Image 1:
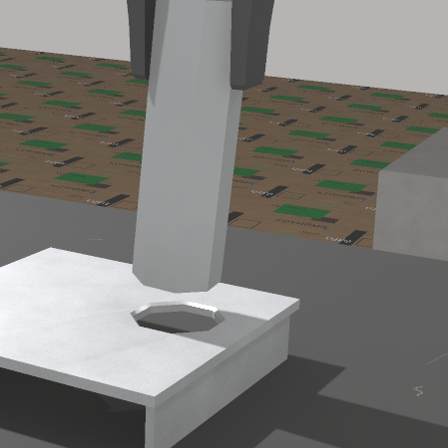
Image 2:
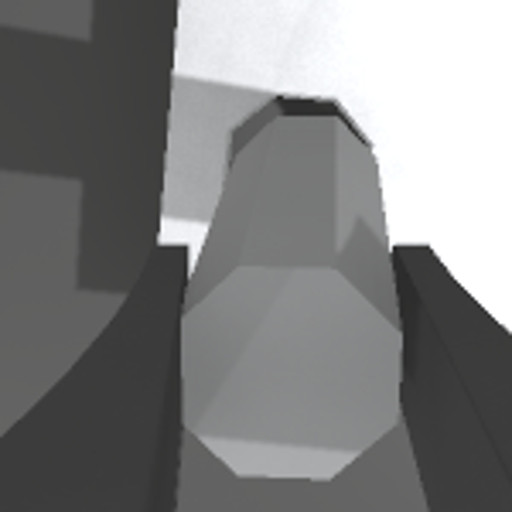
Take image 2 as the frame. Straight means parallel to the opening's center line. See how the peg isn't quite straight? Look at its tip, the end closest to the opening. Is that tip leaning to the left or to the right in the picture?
Right

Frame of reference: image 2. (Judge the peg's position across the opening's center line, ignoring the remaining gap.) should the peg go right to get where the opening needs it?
no
